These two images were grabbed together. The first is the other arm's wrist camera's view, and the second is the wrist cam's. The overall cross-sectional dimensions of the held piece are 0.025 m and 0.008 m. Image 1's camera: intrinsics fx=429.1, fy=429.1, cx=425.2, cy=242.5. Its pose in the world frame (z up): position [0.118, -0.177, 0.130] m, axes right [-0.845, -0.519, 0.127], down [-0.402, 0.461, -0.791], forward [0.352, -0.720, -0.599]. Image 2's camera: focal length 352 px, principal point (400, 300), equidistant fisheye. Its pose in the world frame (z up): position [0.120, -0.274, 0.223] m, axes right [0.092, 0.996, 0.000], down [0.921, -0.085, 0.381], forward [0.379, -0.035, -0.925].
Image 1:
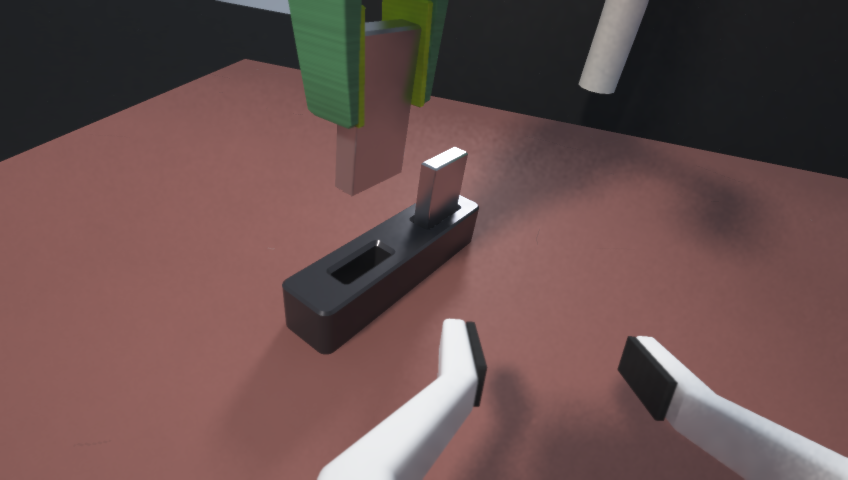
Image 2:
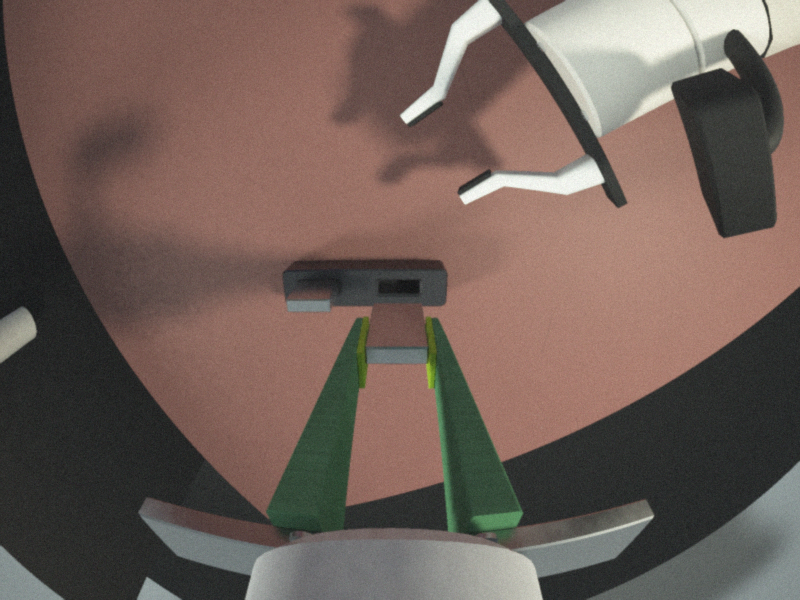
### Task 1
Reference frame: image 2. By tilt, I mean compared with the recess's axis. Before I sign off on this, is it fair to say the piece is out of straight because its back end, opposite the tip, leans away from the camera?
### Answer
No
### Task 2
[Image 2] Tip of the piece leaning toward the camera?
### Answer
No
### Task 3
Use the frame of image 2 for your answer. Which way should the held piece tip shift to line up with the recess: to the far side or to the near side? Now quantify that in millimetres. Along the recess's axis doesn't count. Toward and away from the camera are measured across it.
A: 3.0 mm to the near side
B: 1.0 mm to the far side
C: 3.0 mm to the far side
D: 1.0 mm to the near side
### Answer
B
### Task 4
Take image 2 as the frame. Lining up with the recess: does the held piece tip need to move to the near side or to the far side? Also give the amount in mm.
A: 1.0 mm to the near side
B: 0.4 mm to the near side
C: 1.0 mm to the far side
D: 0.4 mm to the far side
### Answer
C
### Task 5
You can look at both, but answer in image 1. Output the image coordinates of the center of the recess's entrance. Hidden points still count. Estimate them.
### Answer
(362, 260)
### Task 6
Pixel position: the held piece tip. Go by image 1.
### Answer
(369, 180)
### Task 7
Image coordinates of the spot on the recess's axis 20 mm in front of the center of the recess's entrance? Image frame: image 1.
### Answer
(364, 218)
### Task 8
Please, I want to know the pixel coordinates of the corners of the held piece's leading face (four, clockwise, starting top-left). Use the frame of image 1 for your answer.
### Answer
(337, 188), (385, 166), (398, 173), (351, 196)
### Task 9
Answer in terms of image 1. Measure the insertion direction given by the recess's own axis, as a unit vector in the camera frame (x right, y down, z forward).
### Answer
[-0.13, 0.79, 0.60]
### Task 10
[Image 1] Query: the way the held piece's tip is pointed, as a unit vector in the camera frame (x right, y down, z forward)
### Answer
[-0.16, 0.77, 0.61]
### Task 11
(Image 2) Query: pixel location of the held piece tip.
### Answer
(397, 310)
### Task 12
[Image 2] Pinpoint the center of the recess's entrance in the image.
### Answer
(398, 287)
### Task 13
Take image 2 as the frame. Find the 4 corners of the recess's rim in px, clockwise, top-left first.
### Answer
(377, 280), (420, 280), (419, 294), (377, 294)
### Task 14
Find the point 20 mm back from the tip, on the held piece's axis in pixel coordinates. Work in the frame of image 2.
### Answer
(397, 326)
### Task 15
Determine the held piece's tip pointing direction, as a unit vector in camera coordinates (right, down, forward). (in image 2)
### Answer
[0.00, -0.35, 0.94]
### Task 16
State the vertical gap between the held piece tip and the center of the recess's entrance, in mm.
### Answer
35.8
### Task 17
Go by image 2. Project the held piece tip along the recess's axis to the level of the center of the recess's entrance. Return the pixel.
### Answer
(398, 286)
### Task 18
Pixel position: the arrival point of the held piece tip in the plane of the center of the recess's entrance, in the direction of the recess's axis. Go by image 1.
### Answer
(365, 261)
